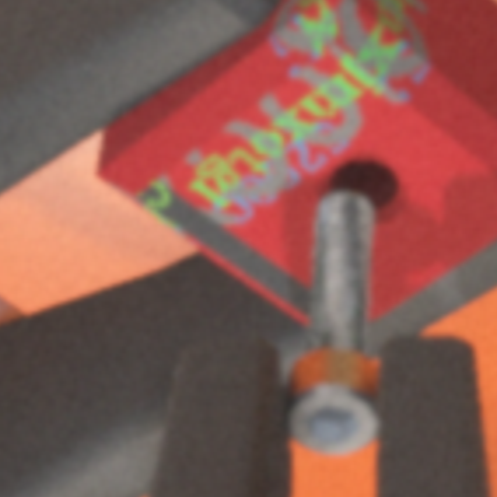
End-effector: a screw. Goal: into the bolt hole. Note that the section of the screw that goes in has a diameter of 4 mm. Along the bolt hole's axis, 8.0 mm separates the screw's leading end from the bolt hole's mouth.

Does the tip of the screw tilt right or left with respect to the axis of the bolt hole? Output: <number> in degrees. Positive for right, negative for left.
0.3
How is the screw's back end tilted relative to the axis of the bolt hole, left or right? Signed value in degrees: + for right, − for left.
-0.3
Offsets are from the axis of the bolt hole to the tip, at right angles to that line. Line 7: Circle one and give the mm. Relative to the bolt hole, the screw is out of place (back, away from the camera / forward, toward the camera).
Forward, toward the camera, 5.3 mm
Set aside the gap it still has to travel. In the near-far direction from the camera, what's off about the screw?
It's too near the camera.
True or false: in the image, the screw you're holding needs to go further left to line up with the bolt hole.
False
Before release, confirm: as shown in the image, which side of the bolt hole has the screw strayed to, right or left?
Left
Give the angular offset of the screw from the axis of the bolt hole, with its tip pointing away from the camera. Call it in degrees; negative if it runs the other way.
4.0
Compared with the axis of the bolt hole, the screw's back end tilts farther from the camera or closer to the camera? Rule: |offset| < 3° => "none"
closer
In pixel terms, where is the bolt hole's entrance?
(363, 192)
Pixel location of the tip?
(344, 212)
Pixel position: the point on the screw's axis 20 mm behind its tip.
(333, 411)
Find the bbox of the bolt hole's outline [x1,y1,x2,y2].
[327, 165, 399, 218]
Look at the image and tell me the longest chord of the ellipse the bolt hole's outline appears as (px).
72 px
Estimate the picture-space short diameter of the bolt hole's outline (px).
53 px
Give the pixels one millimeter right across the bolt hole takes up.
13.4
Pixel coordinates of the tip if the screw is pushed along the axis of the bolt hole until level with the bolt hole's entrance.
(348, 137)
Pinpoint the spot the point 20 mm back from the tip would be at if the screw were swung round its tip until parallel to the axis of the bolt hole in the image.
(334, 427)
